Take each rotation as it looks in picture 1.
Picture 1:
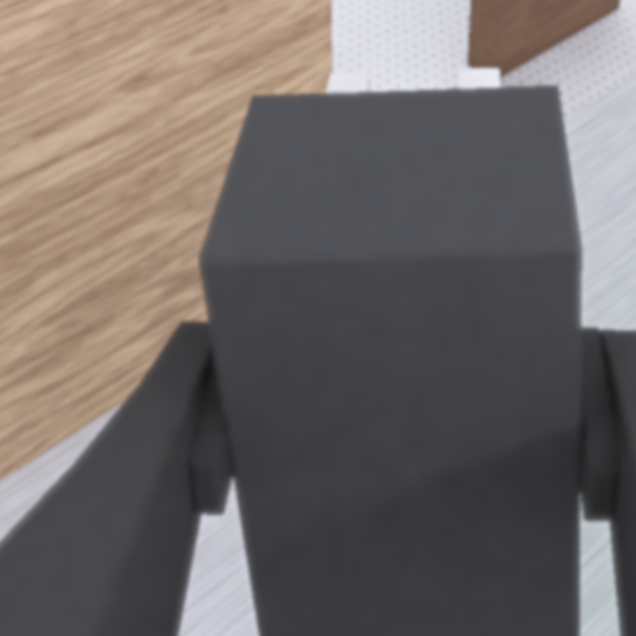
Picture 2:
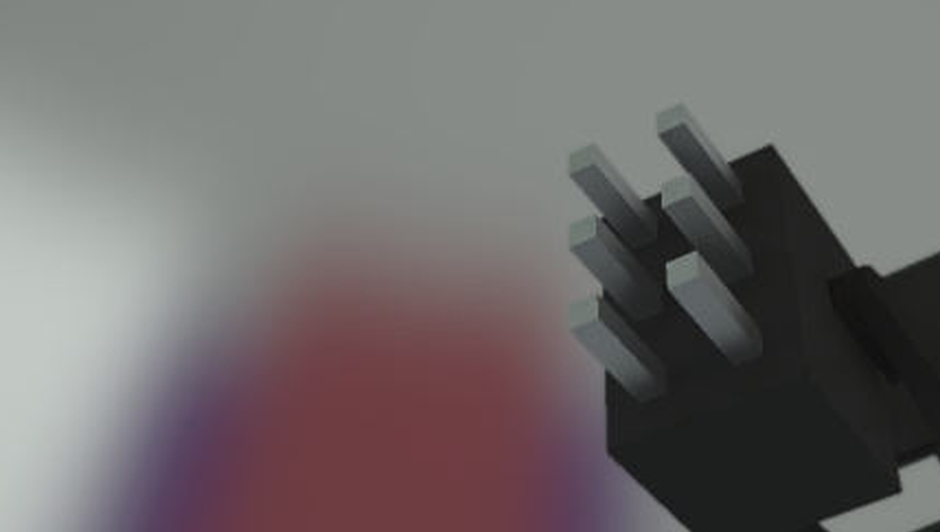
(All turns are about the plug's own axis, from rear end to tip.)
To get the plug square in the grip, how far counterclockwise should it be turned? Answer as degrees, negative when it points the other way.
-4
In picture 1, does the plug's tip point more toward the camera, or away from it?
Away
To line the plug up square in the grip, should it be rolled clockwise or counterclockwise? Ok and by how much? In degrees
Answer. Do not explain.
Clockwise, 4 degrees
